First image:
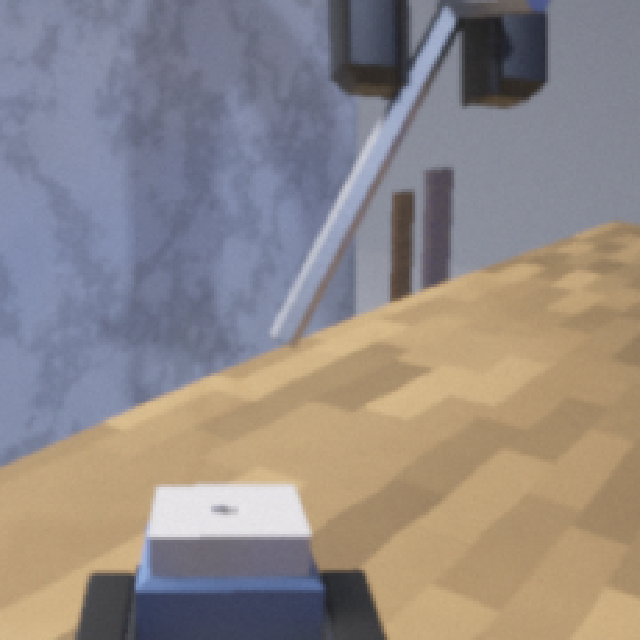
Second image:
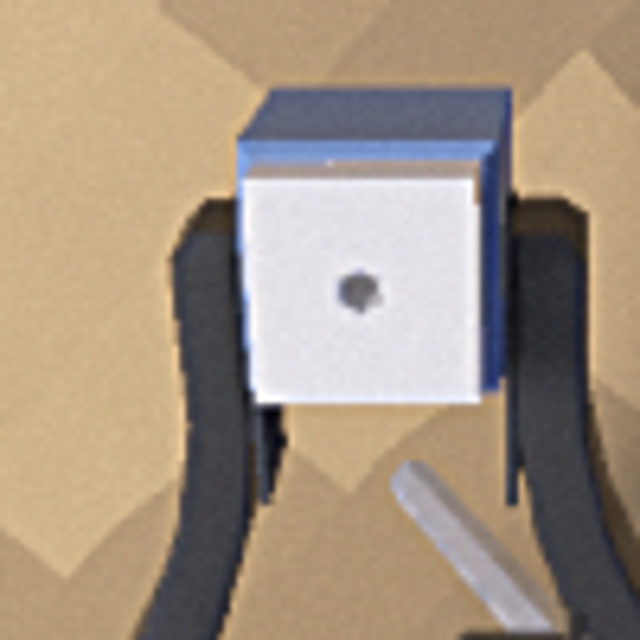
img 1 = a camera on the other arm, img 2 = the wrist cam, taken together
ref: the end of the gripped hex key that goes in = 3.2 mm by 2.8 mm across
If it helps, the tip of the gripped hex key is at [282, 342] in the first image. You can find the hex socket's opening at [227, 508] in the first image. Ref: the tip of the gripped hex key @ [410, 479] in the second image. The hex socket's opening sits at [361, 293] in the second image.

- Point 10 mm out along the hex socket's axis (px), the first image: [227, 426]
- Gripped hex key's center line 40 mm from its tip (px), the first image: [448, 20]
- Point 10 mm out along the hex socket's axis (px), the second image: [344, 342]
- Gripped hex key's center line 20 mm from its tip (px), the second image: [529, 613]
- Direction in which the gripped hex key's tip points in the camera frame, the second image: [-0.45, -0.41, 0.79]
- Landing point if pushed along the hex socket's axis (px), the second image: [436, 363]
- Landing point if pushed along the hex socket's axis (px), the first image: [278, 524]
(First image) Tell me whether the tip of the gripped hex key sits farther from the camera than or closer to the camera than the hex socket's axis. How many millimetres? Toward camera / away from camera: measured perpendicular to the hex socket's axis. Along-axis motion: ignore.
Closer, 5 mm
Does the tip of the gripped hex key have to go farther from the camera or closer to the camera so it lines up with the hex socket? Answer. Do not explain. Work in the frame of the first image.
Farther
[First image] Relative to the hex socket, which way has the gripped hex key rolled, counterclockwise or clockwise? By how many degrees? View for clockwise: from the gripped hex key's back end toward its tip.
Can't tell exactly from this view: probably between 11° clockwise and 27° counterclockwise. A closer look or another angle would help.
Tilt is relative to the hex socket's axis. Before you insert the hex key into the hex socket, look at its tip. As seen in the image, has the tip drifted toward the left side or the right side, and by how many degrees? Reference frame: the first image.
The left side, 26 degrees
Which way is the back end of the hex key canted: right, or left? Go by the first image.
It's canted right.
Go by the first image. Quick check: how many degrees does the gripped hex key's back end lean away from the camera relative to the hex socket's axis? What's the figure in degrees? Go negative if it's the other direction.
2
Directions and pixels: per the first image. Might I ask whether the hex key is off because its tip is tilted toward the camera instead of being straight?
Yes
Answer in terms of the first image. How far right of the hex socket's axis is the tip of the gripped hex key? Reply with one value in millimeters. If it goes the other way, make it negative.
6
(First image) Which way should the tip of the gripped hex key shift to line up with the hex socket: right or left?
Left
